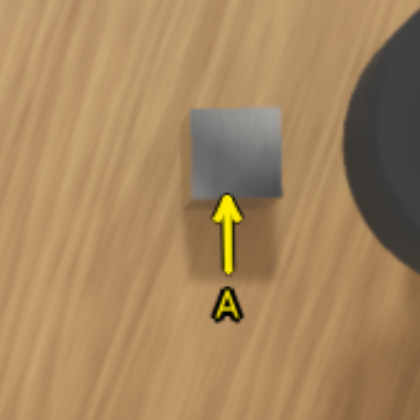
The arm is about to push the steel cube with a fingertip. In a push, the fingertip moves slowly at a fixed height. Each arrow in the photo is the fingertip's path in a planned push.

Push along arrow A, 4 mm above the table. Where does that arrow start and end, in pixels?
From (228, 270) to (227, 199)

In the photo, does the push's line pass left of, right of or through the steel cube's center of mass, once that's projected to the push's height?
Through it

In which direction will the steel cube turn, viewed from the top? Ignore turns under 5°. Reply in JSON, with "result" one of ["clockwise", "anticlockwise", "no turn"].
{"result": "no turn"}
